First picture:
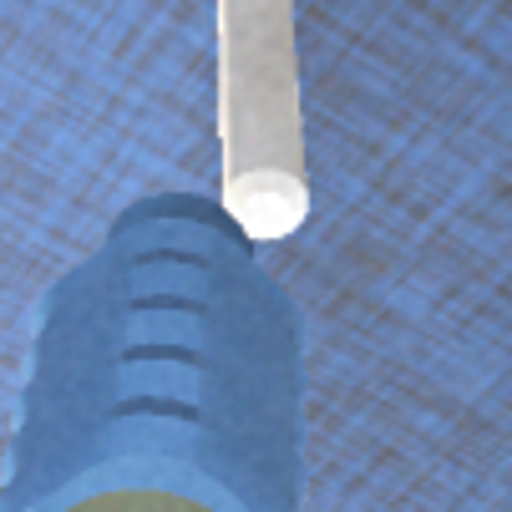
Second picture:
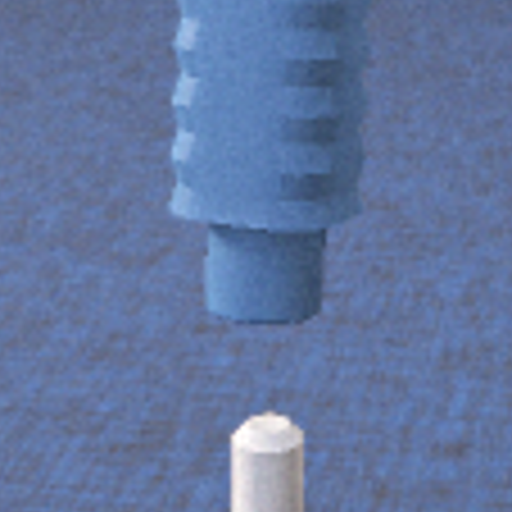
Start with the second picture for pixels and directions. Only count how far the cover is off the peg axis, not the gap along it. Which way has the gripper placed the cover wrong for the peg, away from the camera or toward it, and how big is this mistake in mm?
Away from the camera, 8.4 mm.
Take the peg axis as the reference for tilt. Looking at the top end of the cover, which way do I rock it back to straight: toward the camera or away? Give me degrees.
Toward the camera, 5°
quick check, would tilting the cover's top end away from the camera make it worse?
yes
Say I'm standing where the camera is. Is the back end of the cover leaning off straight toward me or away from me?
Away
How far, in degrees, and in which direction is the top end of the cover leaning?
3° to the right
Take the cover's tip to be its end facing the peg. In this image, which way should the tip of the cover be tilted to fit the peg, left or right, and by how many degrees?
Right, 3 degrees
